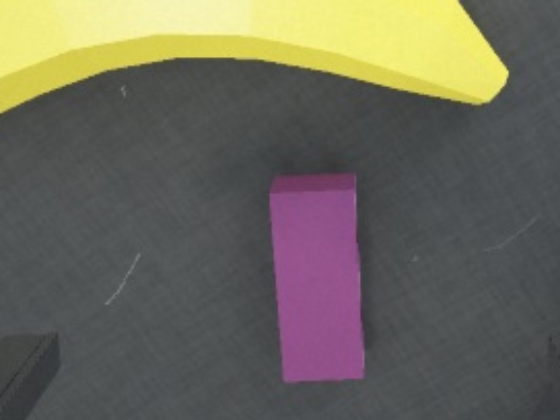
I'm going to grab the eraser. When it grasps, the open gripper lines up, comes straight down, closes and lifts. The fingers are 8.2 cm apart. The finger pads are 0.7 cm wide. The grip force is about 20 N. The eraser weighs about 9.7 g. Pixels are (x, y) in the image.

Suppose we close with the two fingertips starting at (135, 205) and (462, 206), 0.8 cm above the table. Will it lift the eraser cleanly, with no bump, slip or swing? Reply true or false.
true
